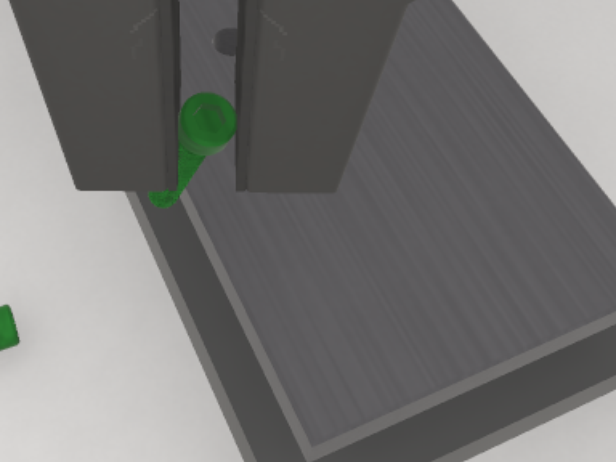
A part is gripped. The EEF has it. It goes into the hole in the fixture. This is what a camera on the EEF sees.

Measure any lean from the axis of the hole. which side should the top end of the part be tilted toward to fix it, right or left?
left
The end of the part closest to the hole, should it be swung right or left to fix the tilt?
It should be swung right.
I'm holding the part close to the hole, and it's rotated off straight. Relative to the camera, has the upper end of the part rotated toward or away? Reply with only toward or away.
toward
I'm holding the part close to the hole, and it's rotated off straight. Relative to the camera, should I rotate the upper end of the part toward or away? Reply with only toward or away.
away
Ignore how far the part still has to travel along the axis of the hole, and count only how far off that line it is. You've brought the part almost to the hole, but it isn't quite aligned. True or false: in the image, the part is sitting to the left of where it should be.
True
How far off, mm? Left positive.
7.2 mm
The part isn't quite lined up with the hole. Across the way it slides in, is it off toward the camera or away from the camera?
toward
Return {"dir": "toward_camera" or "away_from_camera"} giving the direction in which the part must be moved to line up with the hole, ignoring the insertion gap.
{"dir": "away_from_camera"}
